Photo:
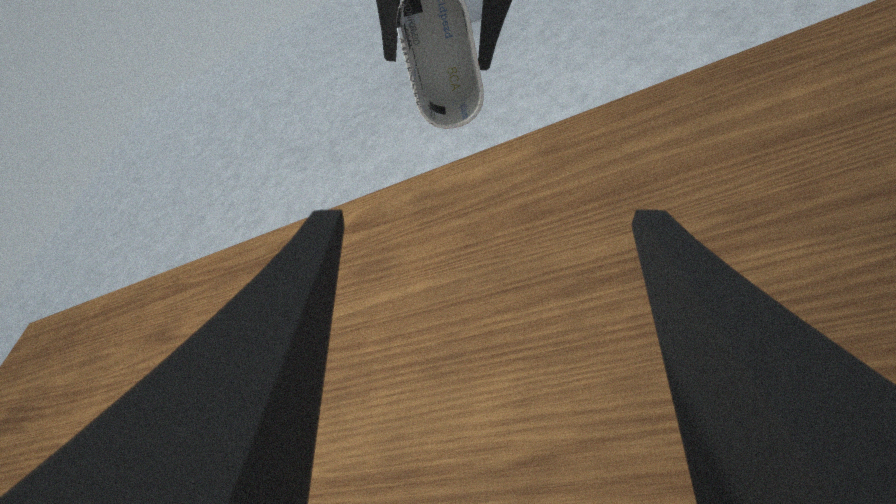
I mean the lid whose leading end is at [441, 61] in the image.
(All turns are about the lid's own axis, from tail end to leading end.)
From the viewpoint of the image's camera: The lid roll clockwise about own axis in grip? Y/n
no
